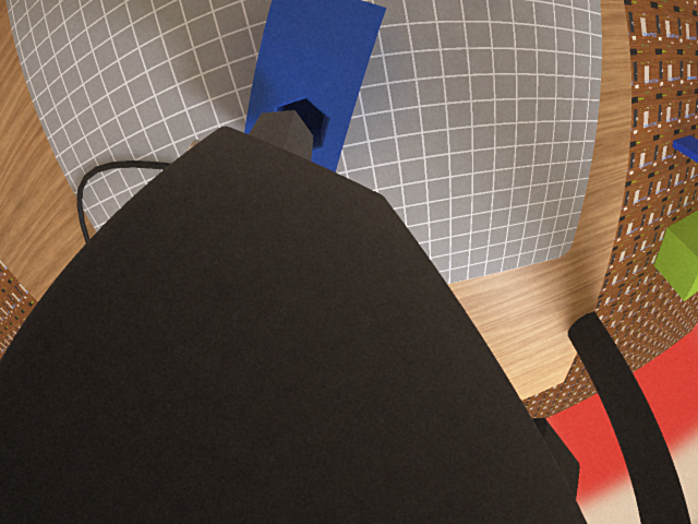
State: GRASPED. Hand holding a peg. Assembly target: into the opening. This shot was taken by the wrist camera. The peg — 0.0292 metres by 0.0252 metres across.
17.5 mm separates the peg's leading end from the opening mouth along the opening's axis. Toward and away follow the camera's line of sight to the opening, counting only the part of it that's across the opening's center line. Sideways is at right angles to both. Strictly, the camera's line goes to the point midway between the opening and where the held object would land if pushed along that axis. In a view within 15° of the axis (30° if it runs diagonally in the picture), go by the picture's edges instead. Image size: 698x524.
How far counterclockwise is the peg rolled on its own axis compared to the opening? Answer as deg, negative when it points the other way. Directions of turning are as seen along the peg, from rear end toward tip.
-14

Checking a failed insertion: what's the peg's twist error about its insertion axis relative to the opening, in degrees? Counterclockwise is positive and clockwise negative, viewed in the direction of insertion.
-14°

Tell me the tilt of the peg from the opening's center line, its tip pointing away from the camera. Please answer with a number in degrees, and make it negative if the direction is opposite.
-4

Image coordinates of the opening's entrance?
(299, 126)

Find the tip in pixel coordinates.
(281, 137)

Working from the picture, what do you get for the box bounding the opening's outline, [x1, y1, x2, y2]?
[271, 99, 327, 152]

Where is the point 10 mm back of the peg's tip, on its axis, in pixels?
(278, 145)

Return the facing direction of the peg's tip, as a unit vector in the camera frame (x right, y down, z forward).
[-0.08, -0.70, 0.71]

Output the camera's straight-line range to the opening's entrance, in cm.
15.9 cm

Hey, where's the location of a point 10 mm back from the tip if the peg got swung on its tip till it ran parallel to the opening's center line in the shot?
(278, 143)

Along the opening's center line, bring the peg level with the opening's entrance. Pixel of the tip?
(285, 127)
